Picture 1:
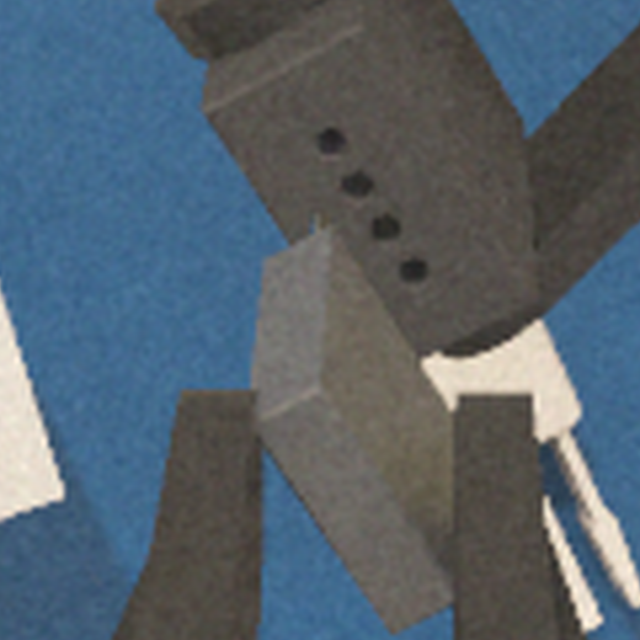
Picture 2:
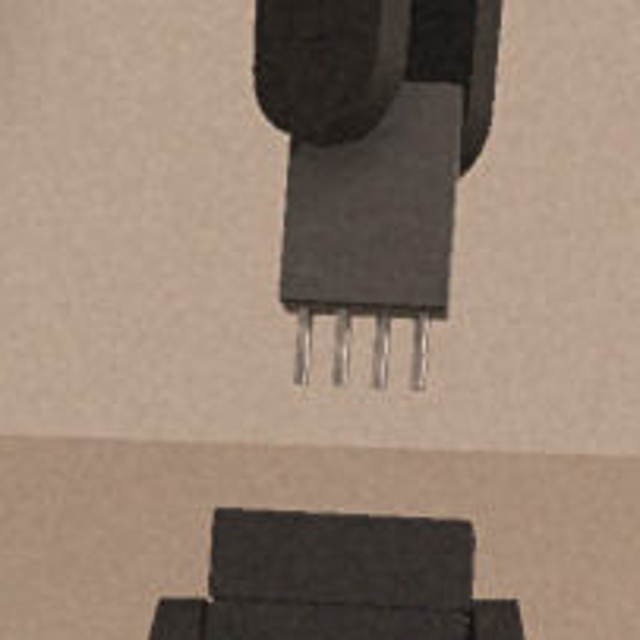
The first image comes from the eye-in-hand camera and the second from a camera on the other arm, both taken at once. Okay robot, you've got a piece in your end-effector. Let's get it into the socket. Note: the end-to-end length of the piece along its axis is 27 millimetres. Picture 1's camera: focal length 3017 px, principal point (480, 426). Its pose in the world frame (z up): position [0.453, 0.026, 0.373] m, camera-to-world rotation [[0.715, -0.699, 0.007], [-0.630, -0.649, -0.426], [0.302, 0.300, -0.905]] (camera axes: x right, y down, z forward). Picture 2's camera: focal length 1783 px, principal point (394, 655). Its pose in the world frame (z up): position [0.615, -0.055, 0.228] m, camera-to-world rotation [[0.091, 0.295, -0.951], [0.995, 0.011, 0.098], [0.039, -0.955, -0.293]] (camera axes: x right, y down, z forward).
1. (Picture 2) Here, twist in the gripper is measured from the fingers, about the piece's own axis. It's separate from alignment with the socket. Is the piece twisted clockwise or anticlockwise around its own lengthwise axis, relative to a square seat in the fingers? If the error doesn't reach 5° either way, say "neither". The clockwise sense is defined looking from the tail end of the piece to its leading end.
anticlockwise
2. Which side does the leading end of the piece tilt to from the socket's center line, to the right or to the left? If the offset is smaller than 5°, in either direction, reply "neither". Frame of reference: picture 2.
neither
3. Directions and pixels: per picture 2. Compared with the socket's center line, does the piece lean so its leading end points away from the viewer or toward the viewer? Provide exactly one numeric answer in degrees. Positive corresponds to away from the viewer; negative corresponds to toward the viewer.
0
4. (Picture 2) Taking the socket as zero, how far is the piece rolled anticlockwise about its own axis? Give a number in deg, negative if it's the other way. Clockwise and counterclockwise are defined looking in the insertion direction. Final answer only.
0
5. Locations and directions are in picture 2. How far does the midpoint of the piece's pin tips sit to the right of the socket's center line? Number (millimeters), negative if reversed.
0.2
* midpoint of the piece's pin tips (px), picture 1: (366, 291)
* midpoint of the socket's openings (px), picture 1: (372, 209)
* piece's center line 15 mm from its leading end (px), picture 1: (361, 407)
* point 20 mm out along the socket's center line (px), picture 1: (367, 352)
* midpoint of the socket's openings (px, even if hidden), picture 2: (348, 521)
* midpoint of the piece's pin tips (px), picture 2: (359, 386)
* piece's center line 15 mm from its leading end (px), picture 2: (370, 221)
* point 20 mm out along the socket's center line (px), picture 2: (362, 299)
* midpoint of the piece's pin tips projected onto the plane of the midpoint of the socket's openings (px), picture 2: (351, 521)
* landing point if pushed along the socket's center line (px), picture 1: (369, 207)
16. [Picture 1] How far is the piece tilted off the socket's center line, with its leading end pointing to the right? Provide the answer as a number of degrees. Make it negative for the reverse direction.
0
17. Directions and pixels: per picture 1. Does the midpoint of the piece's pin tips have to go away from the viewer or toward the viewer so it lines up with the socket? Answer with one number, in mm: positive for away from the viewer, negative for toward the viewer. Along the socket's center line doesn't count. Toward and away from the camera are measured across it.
0.1
